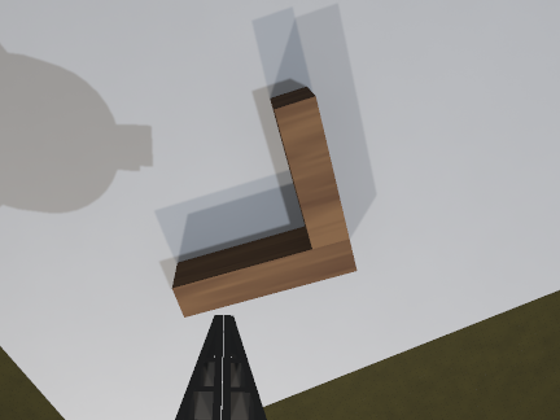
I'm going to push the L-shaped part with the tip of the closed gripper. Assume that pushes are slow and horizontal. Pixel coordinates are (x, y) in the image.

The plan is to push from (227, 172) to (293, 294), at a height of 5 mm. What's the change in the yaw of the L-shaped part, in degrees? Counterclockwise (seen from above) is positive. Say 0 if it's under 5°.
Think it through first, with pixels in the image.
In the image, it goes mostly down.
The center of mass is at (281, 226). Projected to the push's height, it's at (280, 218).
The push's line passes left of the center of mass.
Pushing down, left of the center of mass, turns it counterclockwise.
Answer: 20
